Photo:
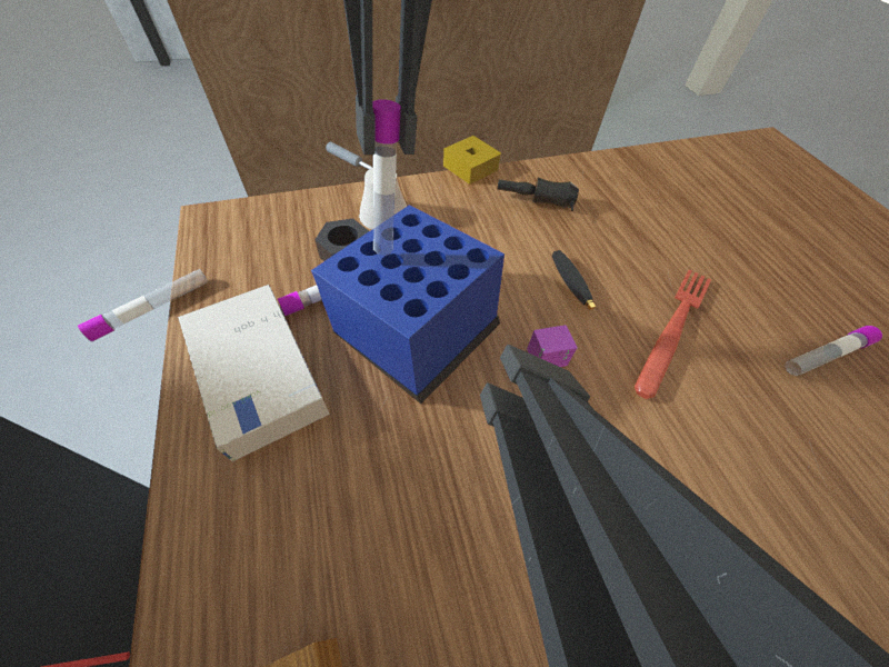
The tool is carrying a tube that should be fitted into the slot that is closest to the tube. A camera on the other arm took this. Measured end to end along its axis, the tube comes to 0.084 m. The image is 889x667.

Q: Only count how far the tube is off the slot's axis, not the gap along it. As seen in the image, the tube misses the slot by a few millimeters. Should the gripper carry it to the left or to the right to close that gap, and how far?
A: To the right, 4 mm
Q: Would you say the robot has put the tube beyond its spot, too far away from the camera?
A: Yes
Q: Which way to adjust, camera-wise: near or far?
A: Near.
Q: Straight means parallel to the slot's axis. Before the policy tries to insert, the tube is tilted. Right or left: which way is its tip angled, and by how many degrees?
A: Left, 9 degrees
